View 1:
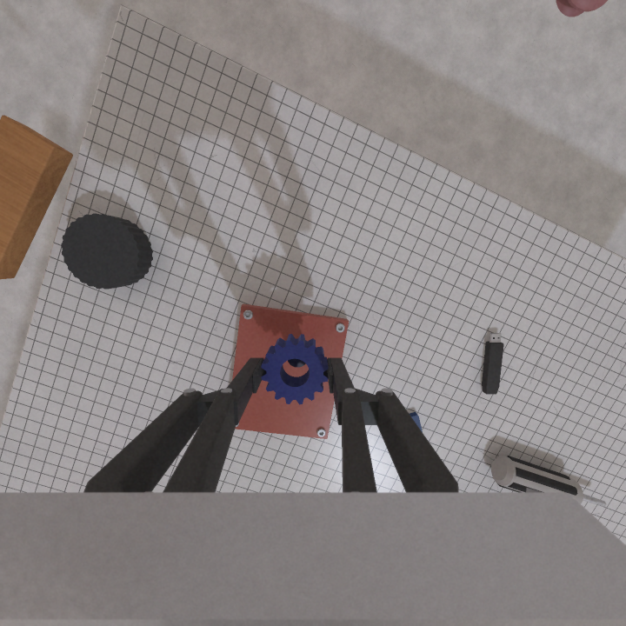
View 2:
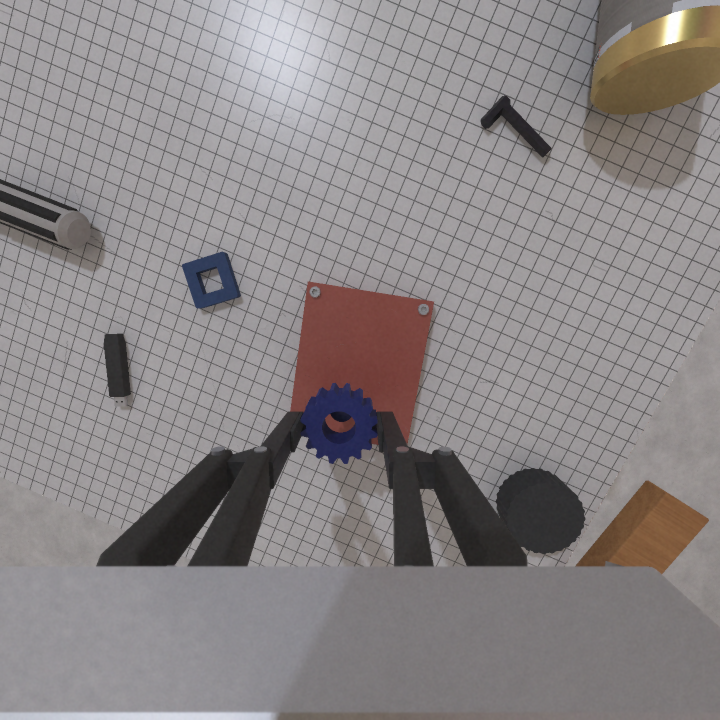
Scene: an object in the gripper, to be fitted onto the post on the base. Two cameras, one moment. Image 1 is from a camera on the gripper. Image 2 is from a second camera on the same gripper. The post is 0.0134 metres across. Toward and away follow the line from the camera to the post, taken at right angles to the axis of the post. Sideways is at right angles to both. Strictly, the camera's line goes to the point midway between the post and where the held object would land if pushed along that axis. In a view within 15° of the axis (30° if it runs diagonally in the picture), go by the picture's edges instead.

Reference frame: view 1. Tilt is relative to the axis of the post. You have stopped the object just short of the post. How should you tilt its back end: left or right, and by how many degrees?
Right, 3°
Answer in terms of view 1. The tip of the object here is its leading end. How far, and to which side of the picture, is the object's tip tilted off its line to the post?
3° to the right
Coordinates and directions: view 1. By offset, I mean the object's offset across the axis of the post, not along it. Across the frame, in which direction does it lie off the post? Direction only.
left
